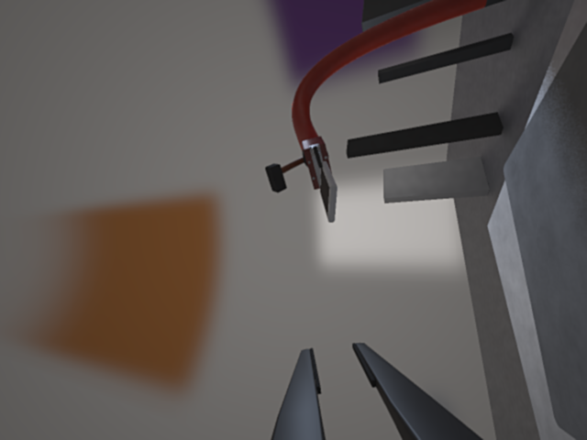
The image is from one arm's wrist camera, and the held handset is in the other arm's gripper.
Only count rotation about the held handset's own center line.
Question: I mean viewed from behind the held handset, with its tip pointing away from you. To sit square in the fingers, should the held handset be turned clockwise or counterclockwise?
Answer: Clockwise
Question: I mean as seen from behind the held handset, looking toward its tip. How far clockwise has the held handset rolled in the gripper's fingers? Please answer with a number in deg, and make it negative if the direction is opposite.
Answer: -15
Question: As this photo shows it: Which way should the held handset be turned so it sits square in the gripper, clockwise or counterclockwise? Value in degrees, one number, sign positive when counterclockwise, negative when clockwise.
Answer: 15
